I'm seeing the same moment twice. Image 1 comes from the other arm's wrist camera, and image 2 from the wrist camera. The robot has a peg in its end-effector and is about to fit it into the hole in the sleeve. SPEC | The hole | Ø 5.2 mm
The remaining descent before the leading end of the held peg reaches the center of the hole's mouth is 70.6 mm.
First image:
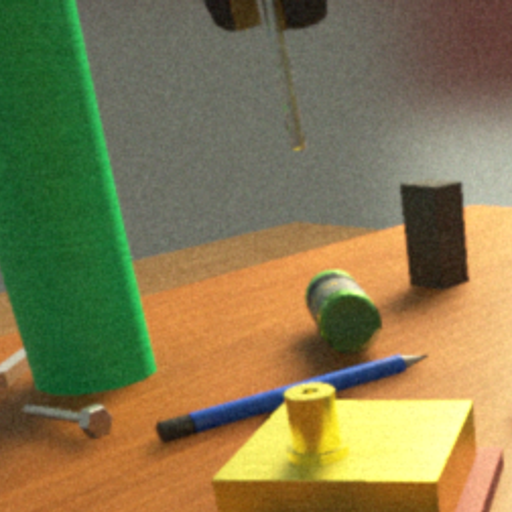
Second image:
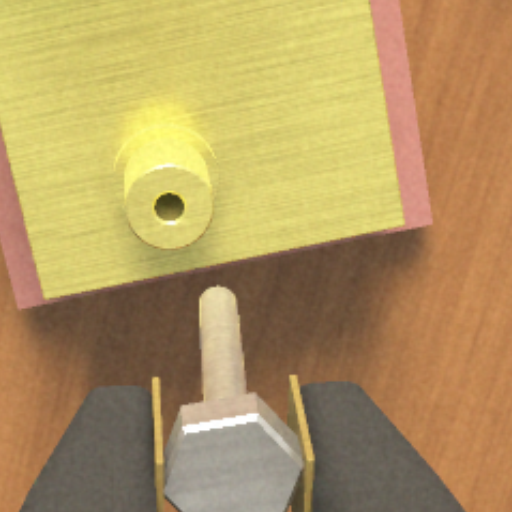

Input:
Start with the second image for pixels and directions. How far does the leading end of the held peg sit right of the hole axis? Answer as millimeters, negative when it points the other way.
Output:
4.9
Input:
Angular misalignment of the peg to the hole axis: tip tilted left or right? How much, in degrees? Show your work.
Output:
Tip at [217, 302]
30 mm back along its center line: [226, 410]
If it were straight, that would be at [236, 404]
The difference has a component of 10.8 px left
At about 9.48 px/mm, that's 10.8 / 9.48 = 1.1 mm
Its tail end leans asin(1.1 / 30) = 2° that way, so its tip points right
Answer: Right, 2°
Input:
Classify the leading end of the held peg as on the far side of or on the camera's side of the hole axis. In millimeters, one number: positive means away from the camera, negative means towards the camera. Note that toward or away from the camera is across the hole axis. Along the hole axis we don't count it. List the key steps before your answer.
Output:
The second image: tip at [217, 302], hole at [169, 208]
The first image: tip at [298, 149], hole at [308, 390]
Let g be the gap along the axis, d the offset away from the second image's camera, and s the offset to the right in the second image
s ≈ 4.9 mm
In the second image it looks 12.4 mm out along the axis: 0.3 g + 0.95 d - 0.03 s = 12.4
In the first image it looks 68.9 mm out along the axis: 0.95 g - 0.29 d - 0.13 s = 68.9
Solving: g = 70.4 mm, d = -9.0 mm
Answer: -9.0
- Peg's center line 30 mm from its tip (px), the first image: [276, 32]
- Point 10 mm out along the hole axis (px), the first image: [303, 360]
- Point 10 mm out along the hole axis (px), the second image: [171, 225]
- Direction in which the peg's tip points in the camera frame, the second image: [0.00, -0.35, 0.94]
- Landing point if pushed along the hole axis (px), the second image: [190, 155]
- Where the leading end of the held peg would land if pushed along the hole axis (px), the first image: [333, 382]
